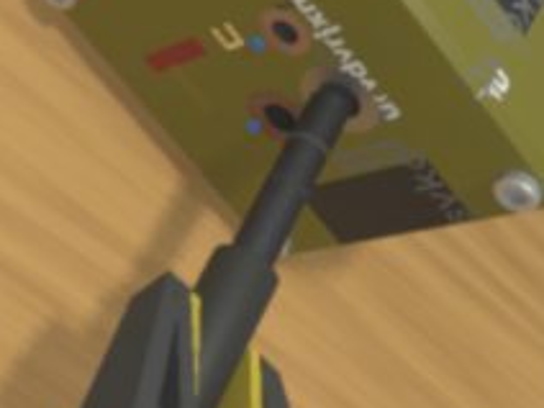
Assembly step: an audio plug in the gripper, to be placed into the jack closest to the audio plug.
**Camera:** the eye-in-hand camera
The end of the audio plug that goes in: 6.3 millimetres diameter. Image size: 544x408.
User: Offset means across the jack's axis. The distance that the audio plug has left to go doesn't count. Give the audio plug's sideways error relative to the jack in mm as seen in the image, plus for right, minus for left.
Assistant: -1 mm
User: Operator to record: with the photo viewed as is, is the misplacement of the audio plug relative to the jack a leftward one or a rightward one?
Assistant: Leftward
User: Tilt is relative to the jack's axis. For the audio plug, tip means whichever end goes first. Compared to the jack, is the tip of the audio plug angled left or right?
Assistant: Left.
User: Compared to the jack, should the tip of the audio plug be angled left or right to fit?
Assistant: Right.
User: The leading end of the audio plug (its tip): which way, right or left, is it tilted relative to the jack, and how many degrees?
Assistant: Left, 5°
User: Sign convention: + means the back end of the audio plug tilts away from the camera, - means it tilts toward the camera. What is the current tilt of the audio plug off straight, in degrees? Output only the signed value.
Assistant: +3
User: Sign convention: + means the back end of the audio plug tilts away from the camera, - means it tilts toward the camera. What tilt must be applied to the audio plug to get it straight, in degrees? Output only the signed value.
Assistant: -3
